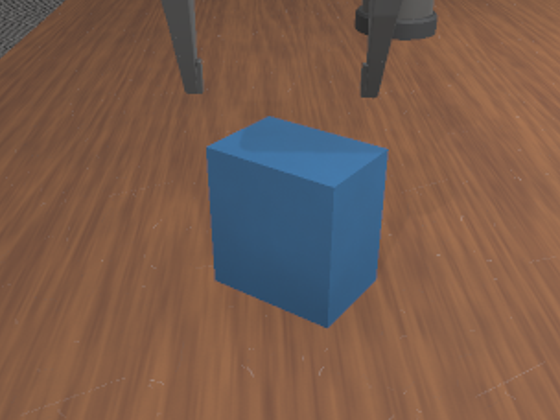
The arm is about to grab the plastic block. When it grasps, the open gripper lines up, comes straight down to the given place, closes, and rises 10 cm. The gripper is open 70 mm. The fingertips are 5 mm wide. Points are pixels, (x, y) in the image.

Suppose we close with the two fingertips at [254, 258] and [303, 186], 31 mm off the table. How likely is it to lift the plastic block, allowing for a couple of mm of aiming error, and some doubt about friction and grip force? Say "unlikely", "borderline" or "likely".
likely
